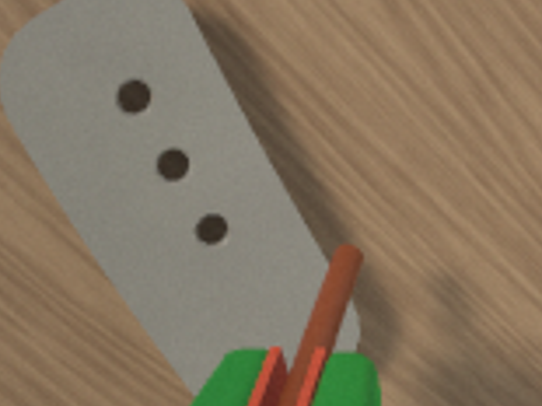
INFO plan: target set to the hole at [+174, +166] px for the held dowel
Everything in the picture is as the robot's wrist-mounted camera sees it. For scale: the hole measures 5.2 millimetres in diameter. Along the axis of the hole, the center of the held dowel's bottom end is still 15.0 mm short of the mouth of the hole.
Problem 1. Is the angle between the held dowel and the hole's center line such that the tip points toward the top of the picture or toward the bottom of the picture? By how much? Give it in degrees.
up, 14°
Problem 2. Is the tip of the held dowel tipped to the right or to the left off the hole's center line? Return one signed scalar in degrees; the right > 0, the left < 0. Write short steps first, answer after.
Tip at (349, 253)
10 mm back along its center line: (334, 296)
If it were straight, that would be at (368, 277)
The difference has a component of 33.9 px to the left
At about 6.84 px/mm, that's 33.9 / 6.84 = 5.0 mm
Its back end leans asin(5.0 / 10) = 30° that way, so its tip points to the right
Answer: +30
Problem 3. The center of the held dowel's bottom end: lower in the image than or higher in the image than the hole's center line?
lower
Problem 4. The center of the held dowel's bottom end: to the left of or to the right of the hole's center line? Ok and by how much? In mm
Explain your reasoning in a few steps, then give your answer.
Tip at (349, 253), hole at (174, 166)
Gap along the axis ≈ 15.0 mm
Pushed straight in, it lands at (325, 223)
Its miss has a component of 143.3 px to the right
Scale that way ≈ 6.07 px/mm
Offset = 143.3 / 6.07 = 23.6 mm
Answer: right, 23.6 mm
